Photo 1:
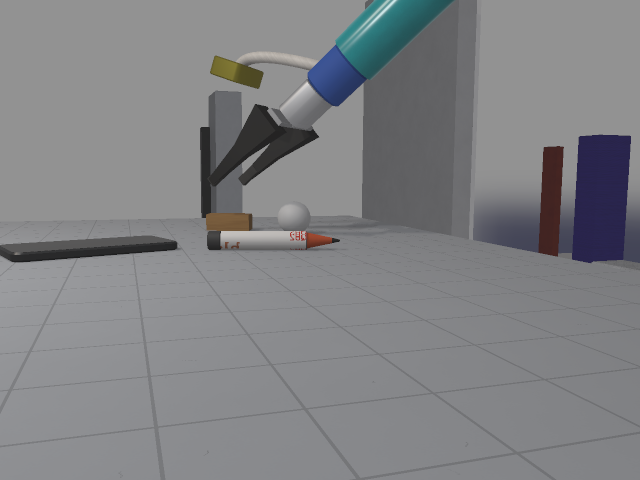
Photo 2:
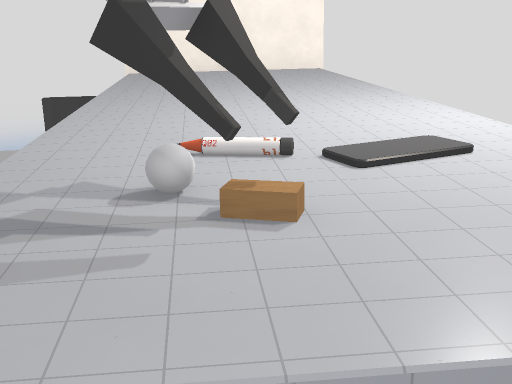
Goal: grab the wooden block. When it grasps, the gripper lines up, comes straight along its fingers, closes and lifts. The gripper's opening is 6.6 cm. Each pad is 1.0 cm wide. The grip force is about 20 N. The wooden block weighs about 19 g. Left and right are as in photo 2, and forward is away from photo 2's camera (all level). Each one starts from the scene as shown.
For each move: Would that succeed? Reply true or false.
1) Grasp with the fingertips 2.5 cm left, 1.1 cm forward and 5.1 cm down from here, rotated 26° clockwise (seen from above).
false
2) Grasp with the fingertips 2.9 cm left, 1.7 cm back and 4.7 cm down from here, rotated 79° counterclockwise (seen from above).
false
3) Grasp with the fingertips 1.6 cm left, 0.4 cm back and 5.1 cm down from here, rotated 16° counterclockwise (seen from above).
true
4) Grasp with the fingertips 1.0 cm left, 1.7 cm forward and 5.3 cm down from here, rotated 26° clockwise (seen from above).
false
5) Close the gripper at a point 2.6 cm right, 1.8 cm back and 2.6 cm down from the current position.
false
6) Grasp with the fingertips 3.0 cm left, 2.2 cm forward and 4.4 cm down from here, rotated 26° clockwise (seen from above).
false
